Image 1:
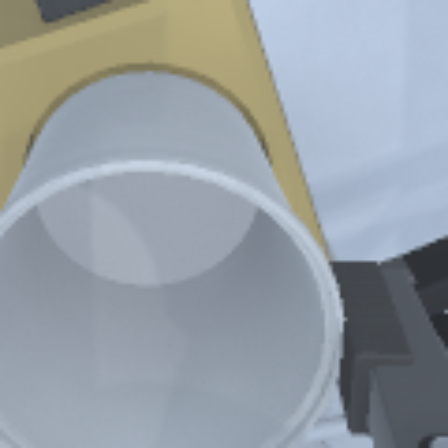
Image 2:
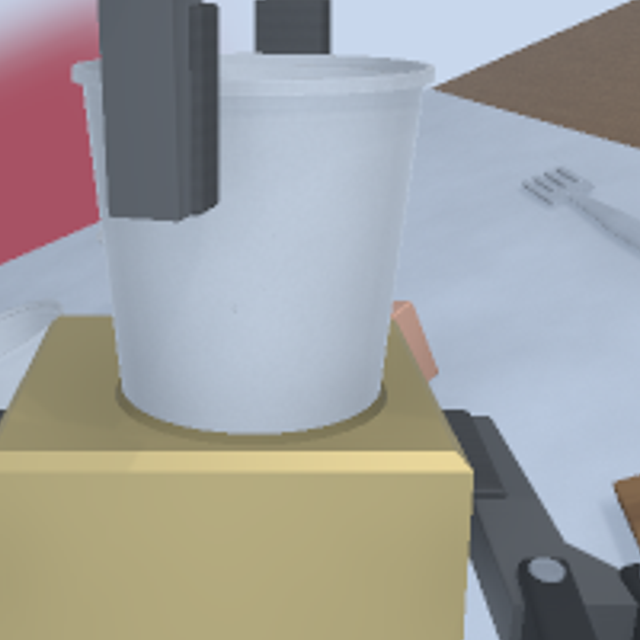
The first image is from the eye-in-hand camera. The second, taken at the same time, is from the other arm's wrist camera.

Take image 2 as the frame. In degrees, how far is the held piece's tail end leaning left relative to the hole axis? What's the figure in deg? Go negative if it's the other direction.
0
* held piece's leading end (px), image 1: (146, 183)
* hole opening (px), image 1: (146, 180)
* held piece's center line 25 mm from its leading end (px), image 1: (146, 249)
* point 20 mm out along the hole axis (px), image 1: (146, 231)
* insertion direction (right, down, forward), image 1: [0.03, -0.34, 0.94]
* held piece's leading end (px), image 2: (250, 381)
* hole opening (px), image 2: (250, 388)
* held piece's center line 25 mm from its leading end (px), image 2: (251, 234)
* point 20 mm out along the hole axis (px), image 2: (251, 272)
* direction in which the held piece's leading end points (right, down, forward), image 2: [0.00, 0.97, 0.25]
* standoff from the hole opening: 0.0013 m
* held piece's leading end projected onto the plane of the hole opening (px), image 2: (250, 388)
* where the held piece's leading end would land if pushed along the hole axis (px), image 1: (146, 180)
